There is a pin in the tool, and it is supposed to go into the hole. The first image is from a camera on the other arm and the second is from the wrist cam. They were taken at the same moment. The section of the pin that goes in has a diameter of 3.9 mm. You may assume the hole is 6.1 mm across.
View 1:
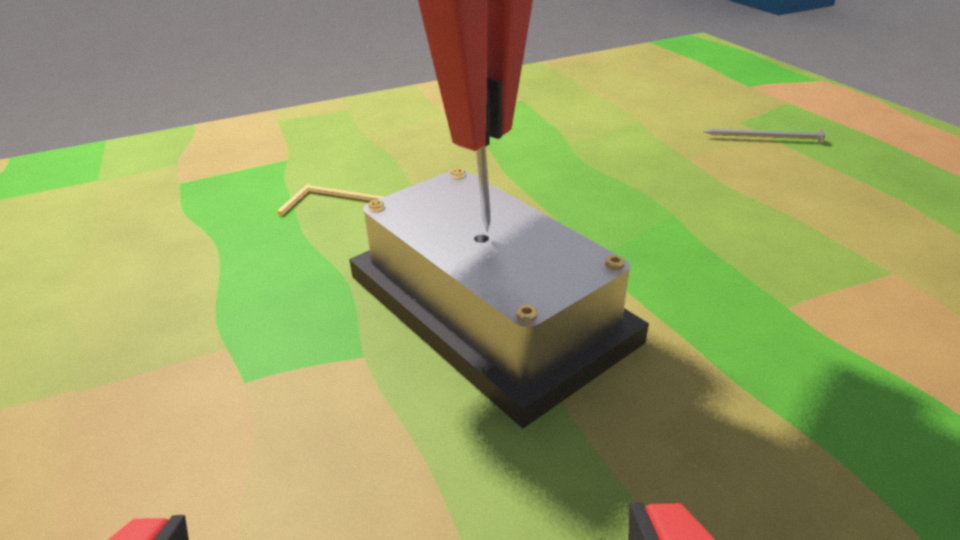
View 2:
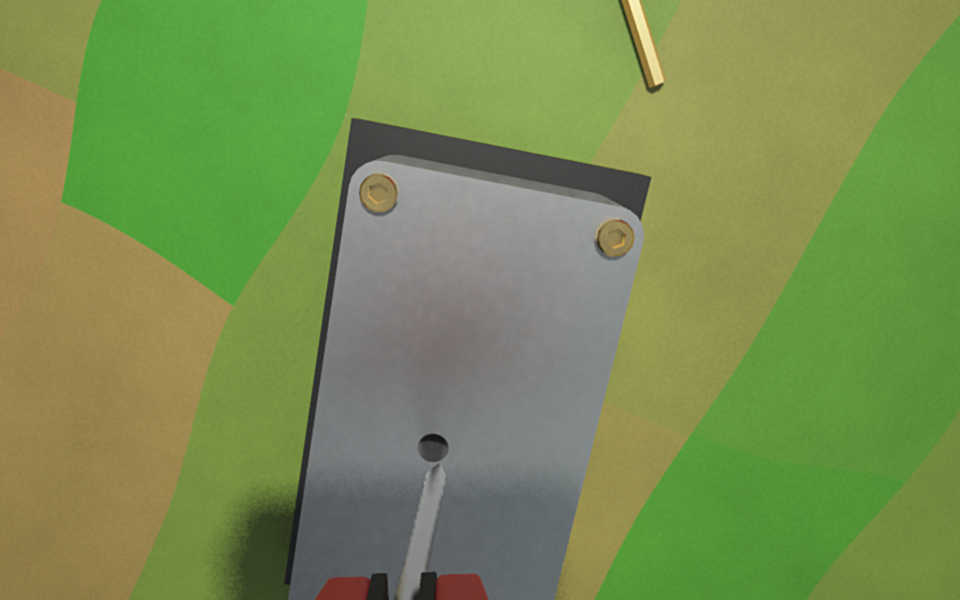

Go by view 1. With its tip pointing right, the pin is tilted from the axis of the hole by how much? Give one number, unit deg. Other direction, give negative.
+3
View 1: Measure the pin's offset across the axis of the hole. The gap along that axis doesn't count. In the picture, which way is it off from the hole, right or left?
right
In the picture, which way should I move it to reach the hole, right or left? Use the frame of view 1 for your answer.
left
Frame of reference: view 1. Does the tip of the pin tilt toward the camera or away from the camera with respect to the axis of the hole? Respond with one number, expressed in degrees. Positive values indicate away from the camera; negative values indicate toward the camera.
+2
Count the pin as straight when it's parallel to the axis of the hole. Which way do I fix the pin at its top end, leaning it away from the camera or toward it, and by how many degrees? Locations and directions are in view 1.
Away from the camera, 2°
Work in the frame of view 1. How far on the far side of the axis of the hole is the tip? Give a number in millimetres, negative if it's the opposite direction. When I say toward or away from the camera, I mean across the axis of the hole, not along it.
-0.2
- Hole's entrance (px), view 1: (481, 238)
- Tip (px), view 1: (487, 231)
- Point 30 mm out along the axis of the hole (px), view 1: (479, 168)
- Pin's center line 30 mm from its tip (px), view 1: (481, 161)
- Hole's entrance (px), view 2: (433, 447)
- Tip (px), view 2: (439, 464)
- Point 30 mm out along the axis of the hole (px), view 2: (423, 533)
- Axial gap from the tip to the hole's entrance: 3.2 mm
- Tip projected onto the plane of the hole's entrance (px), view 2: (439, 456)
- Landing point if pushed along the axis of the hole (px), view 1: (487, 238)
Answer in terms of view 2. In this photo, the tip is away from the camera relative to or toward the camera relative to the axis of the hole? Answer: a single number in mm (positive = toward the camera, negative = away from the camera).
-1.8
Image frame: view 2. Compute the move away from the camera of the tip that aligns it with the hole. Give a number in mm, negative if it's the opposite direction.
-1.8
